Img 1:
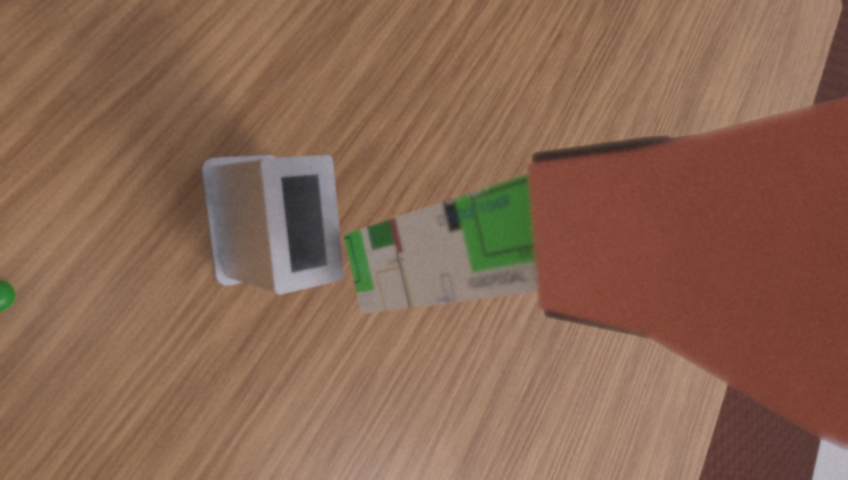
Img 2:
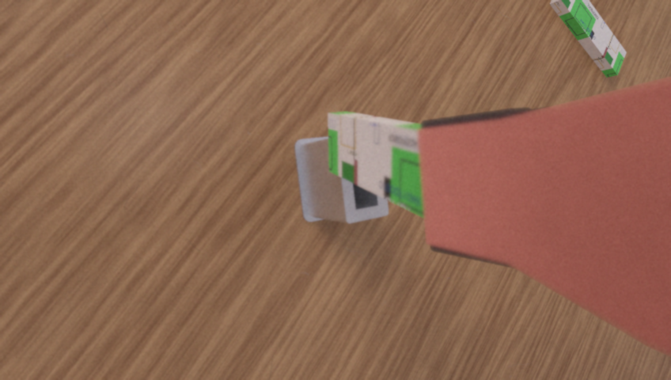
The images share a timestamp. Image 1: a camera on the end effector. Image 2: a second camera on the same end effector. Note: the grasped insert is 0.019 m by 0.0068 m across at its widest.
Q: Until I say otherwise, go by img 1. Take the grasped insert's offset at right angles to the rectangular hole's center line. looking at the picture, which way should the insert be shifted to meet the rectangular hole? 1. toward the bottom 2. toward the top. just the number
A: 2
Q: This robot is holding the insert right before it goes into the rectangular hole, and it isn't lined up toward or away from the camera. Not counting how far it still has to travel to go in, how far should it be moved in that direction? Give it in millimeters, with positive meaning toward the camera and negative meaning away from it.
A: +14.5 mm
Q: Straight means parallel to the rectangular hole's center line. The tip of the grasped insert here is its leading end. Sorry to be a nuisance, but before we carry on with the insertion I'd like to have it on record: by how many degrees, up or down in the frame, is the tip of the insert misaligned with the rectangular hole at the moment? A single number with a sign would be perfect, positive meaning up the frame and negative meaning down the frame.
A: -14°
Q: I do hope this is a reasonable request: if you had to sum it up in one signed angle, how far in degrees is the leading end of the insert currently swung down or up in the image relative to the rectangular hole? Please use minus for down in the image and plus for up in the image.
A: -14°
